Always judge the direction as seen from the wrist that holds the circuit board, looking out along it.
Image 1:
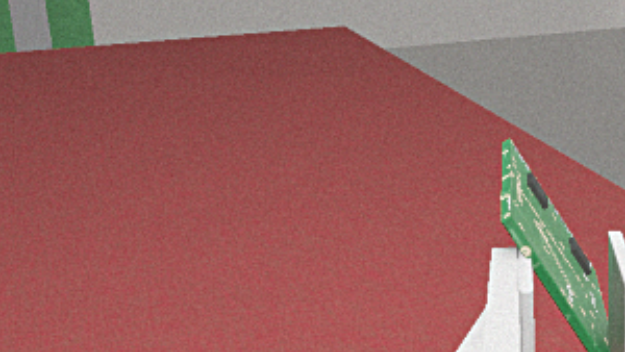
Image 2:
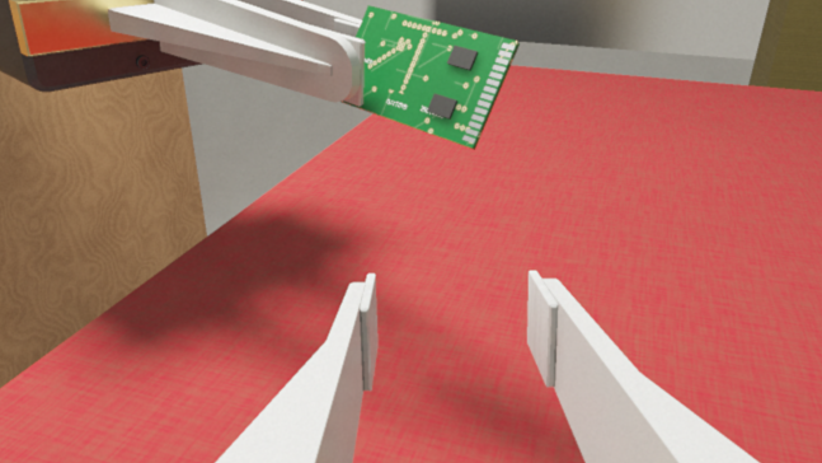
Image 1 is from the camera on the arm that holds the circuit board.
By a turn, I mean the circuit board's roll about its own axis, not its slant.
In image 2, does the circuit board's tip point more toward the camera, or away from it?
Toward
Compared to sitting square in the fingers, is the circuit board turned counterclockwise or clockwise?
Counterclockwise
